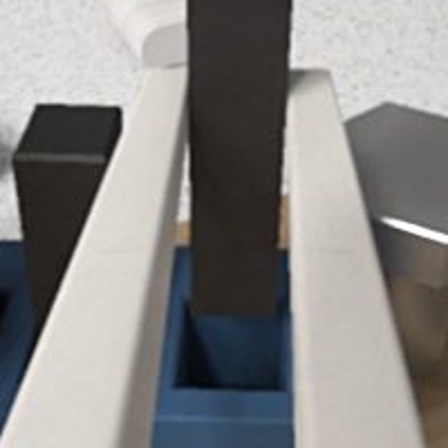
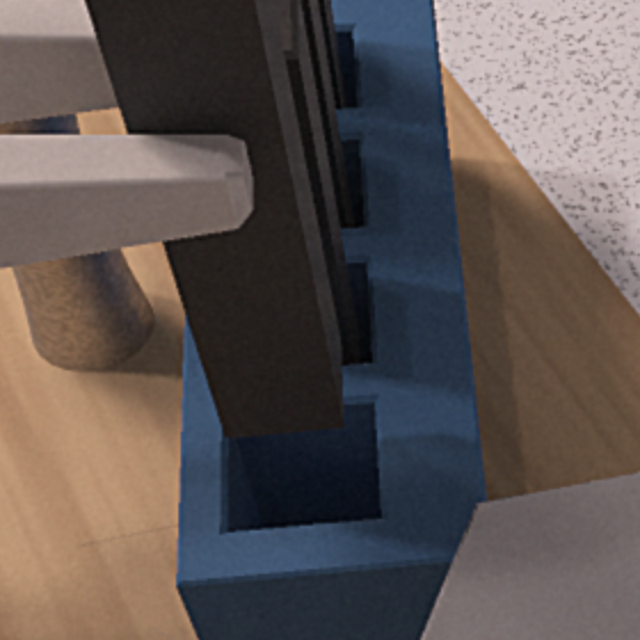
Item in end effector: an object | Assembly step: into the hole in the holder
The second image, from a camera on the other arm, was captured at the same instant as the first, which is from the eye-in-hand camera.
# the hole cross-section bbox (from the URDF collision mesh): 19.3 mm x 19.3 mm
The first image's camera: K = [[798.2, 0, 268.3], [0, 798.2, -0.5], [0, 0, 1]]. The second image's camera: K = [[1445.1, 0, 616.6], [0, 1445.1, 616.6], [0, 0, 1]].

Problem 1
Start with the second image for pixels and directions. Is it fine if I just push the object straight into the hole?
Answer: Yes. It's lined up and straight, so push it straight in.

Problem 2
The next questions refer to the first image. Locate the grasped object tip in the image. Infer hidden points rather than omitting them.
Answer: (234, 286)

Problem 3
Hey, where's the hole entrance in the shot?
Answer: (233, 339)

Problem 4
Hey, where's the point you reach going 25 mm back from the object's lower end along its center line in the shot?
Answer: (236, 175)

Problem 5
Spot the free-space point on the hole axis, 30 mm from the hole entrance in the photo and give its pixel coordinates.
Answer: (237, 215)

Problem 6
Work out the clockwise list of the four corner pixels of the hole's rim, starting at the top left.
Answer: (185, 295), (285, 298), (287, 388), (174, 385)

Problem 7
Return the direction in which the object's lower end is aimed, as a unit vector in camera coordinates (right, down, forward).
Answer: [-0.04, 0.88, 0.47]

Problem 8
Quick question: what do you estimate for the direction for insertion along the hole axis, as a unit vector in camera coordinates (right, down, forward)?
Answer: [-0.04, 0.88, 0.47]

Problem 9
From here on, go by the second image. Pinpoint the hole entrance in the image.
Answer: (302, 462)

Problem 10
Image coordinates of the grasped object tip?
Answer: (285, 392)

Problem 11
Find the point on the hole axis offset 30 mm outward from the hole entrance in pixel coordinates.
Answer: (261, 295)

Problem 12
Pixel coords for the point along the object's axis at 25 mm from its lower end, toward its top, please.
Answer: (245, 236)

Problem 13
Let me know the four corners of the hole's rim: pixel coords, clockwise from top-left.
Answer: (227, 410), (374, 398), (381, 515), (226, 529)

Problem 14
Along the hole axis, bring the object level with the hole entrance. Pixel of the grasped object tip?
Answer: (302, 461)

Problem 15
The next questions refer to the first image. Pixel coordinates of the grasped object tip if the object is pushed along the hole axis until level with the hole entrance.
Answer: (232, 339)
